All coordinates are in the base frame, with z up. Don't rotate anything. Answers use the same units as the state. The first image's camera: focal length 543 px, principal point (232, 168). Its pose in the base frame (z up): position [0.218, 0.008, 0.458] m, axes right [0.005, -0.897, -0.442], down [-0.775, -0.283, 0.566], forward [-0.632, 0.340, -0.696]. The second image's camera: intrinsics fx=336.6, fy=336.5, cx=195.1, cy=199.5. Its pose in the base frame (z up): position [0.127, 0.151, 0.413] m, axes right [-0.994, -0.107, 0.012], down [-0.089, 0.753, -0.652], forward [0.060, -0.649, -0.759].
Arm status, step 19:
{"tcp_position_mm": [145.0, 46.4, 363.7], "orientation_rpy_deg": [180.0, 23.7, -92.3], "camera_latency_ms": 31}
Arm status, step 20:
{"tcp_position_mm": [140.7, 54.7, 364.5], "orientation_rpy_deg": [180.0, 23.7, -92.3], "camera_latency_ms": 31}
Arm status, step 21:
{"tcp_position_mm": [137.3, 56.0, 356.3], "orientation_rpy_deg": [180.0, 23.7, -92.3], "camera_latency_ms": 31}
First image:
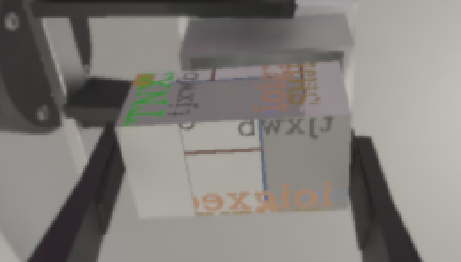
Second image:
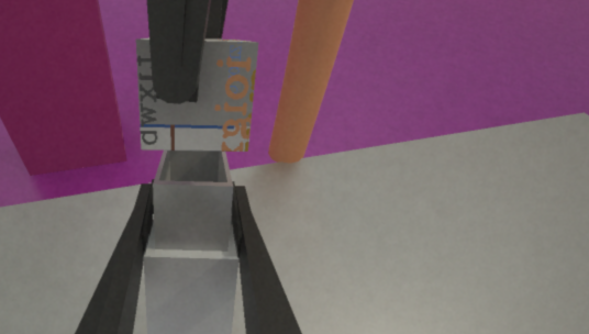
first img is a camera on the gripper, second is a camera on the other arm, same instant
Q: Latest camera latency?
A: 31 ms

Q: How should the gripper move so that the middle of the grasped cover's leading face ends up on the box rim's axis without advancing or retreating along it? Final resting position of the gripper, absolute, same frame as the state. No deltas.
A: [137.6, 49.3, 353.4]

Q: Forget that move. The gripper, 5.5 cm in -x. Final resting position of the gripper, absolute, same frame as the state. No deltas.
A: [82.3, 56.0, 356.3]
